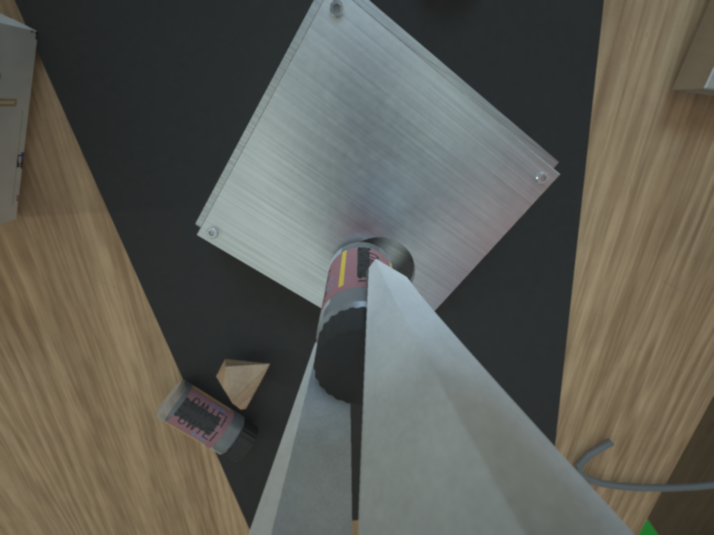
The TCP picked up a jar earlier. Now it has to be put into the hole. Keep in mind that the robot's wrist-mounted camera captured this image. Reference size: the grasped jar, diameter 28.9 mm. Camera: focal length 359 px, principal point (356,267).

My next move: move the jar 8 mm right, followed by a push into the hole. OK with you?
Yes. It's already straight, so go ahead.
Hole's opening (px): (378,271)
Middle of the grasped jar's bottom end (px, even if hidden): (360,269)
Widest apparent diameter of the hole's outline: 74 px
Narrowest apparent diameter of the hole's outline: 66 px
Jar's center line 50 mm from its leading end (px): (360,332)
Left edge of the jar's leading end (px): (334,271)
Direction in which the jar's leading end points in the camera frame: [0.01, -0.41, 0.91]
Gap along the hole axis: 0 mm
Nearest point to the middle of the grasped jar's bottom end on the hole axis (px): (378,272)
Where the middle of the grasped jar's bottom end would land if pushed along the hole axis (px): (360,269)
